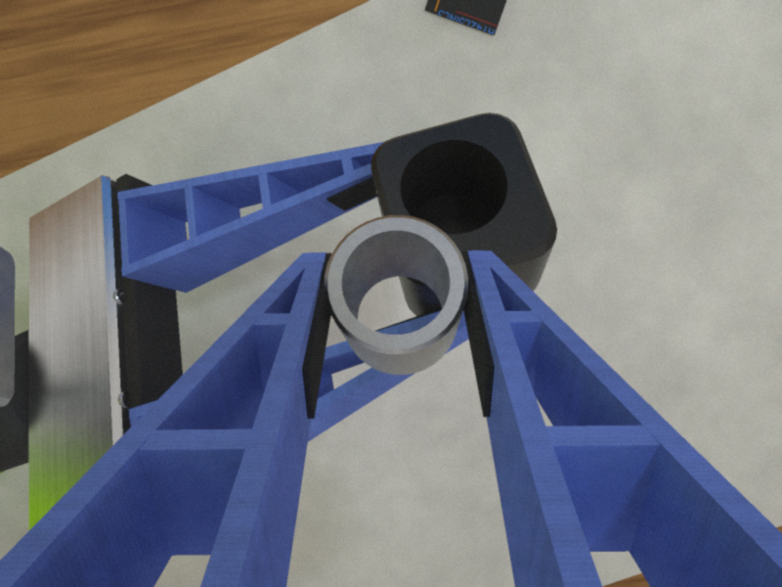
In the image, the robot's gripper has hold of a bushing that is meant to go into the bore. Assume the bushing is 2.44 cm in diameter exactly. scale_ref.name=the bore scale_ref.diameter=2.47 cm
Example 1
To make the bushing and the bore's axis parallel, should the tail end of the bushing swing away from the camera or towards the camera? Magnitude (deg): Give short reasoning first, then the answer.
If it were straight, the bushing would be seen about 18° from end-on
It's seen about 12° from end-on
Its tail end leans 18 - 12 = 6° towards the camera, so its leading end points away from the camera
So: 6° away

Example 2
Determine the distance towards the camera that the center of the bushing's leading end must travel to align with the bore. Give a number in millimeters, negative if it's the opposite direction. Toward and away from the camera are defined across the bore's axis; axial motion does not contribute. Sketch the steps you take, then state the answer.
Leading end at (400, 317), bore at (453, 185)
Gap along the axis ≈ 1.4 mm
Pushed straight in, it lands at (401, 319)
Its miss has a component of 128.2 px towards the camera
Scale that way ≈ 4.12 px/mm
Offset = 128.2 / 4.12 = 31.1 mm
So: -31.1

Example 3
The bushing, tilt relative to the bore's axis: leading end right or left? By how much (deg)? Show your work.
Leading end at (400, 317)
20 mm back along its center line: (397, 293)
If it were straight, that would be at (391, 284)
The difference has a component of 4.8 px right
At about 5.5 px/mm, that's 4.8 / 5.5 = 0.9 mm
Its tail end leans asin(0.9 / 20) = 3° that way, so its leading end points left
So: 3° left
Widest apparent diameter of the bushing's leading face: 114 px
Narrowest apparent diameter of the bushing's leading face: 111 px
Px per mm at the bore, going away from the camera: 3.8
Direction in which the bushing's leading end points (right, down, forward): [0.04, 0.25, 0.97]
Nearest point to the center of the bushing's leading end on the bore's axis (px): (453, 182)
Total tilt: 6°
